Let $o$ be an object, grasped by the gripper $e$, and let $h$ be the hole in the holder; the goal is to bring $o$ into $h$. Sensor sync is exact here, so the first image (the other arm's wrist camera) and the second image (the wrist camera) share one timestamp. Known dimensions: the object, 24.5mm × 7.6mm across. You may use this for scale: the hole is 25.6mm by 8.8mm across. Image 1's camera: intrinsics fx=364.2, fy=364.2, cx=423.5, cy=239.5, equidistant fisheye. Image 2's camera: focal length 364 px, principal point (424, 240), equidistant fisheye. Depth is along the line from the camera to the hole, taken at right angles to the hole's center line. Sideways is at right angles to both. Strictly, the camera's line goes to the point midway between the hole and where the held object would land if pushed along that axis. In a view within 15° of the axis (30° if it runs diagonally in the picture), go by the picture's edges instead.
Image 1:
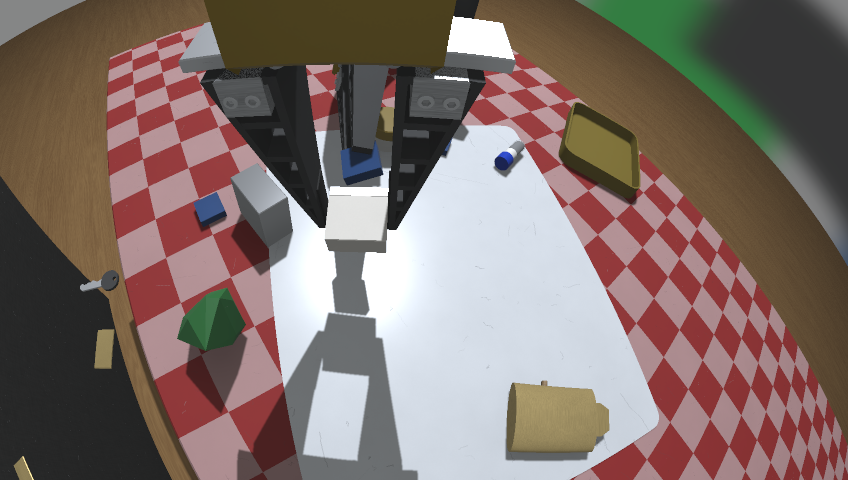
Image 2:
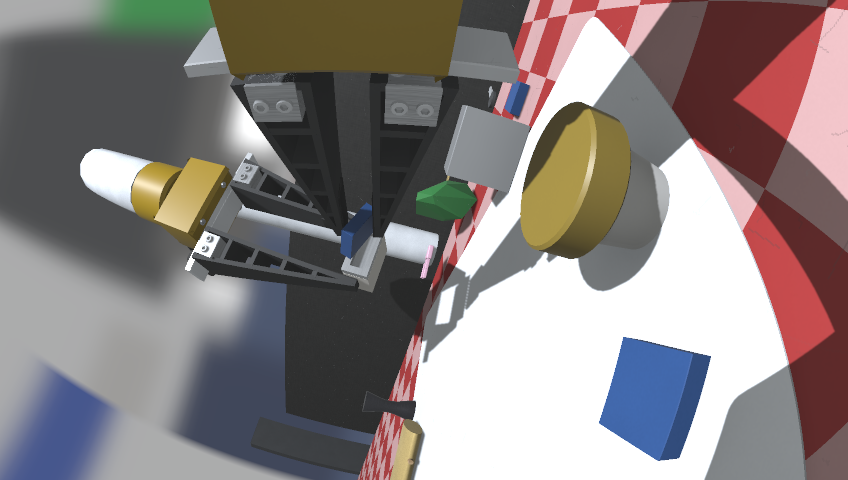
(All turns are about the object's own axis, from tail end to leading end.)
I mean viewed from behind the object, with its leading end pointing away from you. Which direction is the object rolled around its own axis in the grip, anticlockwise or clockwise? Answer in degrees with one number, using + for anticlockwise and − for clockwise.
-30
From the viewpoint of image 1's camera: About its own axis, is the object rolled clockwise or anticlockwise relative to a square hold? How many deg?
Anticlockwise, 30°
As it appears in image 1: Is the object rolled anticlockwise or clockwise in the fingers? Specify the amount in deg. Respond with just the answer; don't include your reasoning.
Anticlockwise, 30°
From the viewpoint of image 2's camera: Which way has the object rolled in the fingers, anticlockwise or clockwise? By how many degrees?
Clockwise, 30°
